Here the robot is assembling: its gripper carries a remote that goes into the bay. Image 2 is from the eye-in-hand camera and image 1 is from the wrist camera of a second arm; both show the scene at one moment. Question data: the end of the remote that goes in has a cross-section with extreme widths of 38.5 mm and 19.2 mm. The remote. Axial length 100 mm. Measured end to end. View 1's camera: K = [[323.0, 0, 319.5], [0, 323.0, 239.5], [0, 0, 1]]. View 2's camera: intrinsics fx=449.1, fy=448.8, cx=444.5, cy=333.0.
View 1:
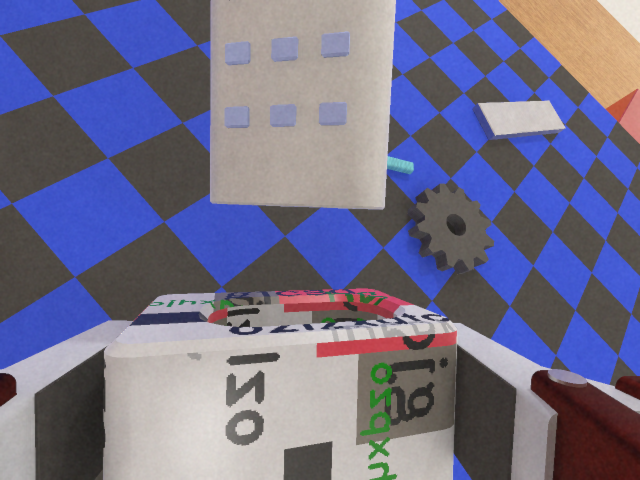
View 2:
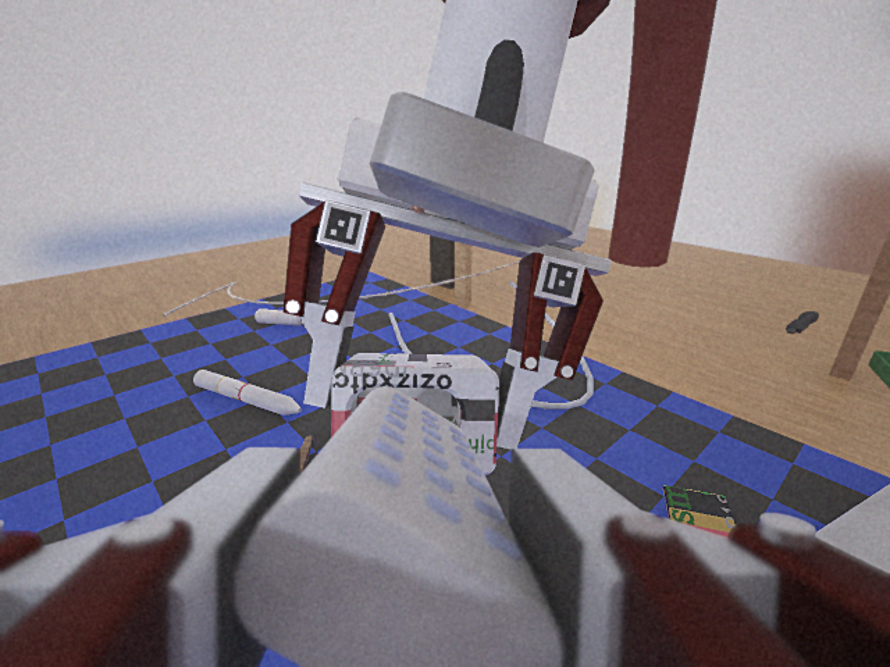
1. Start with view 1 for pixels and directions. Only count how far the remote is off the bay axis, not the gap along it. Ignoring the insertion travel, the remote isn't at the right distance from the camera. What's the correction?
Move it farther from the camera.

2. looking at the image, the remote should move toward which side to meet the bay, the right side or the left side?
the right side

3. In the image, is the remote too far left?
Yes

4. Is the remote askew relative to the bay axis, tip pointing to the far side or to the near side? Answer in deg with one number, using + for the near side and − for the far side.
-4

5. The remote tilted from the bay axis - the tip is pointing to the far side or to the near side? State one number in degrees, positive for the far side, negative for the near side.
4

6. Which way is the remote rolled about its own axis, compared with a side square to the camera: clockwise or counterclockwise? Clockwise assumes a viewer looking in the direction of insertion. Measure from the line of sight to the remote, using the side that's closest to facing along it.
Clockwise

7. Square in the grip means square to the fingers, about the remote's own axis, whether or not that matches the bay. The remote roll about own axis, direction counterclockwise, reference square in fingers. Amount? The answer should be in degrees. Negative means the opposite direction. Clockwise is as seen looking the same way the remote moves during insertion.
-30

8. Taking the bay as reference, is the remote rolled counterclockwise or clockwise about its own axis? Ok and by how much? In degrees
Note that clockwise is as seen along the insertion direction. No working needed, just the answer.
Clockwise, 30°

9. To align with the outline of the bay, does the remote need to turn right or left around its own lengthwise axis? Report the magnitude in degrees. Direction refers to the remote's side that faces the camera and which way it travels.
Right, 30°
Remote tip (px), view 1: [296, 206]
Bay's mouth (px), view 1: [305, 307]
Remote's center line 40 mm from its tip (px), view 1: [302, 17]
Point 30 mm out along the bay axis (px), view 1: [308, 177]
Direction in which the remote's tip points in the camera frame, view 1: [-0.04, 0.99, 0.09]
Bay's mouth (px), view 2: [405, 419]
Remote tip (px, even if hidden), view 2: [412, 432]
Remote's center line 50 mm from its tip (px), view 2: [409, 479]
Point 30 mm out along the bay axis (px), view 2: [402, 443]
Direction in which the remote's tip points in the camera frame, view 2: [-0.06, 0.01, 1.00]
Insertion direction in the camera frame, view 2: [-0.05, -0.07, 1.00]
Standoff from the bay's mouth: 23 mm
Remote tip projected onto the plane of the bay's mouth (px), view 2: [413, 415]
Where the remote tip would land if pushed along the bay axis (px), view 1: [294, 309]

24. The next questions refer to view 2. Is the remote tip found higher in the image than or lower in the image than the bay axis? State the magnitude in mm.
Higher, 2 mm

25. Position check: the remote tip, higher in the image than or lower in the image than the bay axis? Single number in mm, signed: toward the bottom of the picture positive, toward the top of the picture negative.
-2
